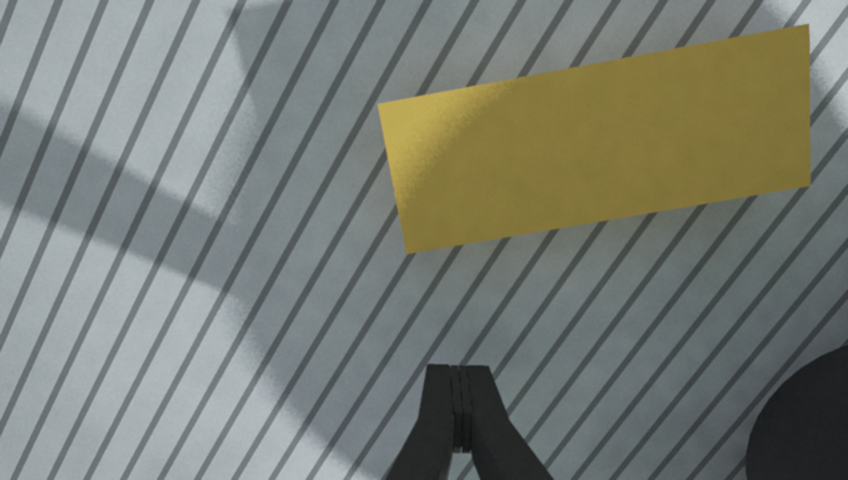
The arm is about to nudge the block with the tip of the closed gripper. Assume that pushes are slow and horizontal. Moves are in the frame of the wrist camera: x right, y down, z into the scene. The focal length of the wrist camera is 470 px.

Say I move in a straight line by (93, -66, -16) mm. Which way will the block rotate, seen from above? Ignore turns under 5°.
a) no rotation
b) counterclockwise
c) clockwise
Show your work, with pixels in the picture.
The push goes from (457, 382) to (788, 166).
In the picture, it goes mostly right.
The center of mass is at (583, 144).
The push's line passes below the center of mass.
Pushing right, below the center of mass, turns it counterclockwise.
Answer: b

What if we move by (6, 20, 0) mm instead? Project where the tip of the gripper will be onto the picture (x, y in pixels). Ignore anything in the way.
(477, 445)

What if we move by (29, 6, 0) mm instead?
(547, 402)

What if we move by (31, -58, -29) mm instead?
(586, 189)

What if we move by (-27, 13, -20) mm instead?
(363, 452)

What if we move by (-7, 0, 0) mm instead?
(435, 382)

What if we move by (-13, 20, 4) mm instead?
(416, 439)
